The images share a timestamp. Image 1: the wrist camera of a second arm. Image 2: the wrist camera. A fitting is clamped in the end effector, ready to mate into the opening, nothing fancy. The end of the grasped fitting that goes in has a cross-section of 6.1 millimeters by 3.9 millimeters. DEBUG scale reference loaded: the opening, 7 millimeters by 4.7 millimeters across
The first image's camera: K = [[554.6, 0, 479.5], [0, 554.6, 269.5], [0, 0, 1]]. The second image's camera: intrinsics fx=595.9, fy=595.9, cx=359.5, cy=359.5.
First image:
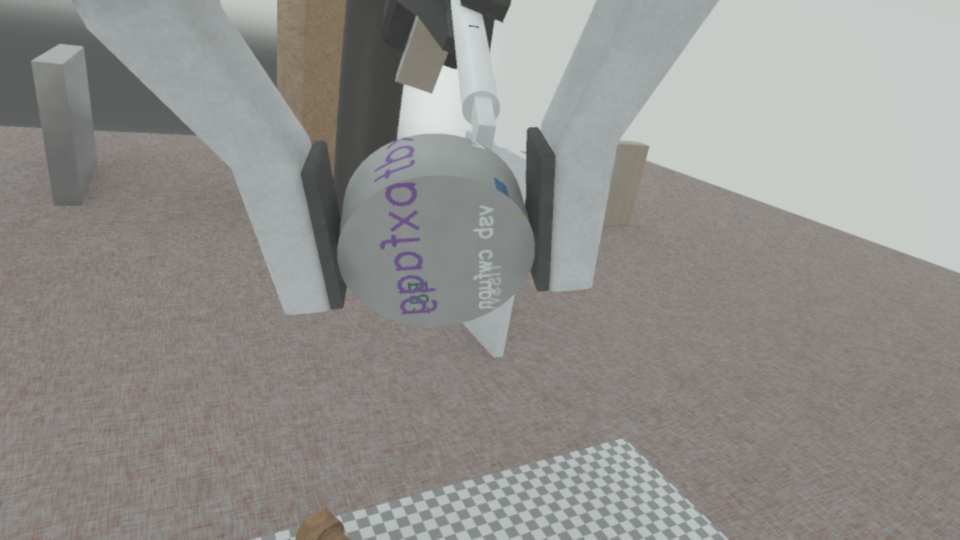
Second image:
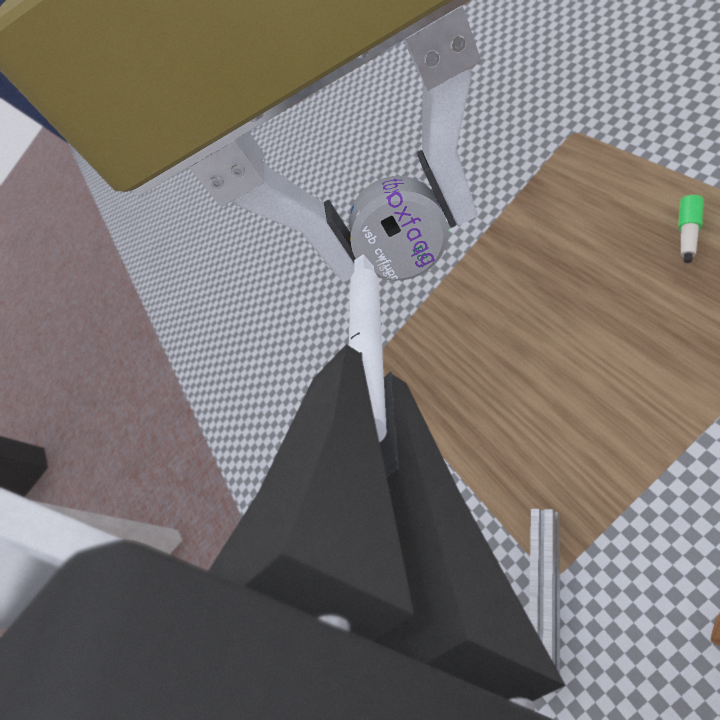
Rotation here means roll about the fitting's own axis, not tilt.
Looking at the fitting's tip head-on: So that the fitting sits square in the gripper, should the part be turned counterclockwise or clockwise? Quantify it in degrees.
13° clockwise
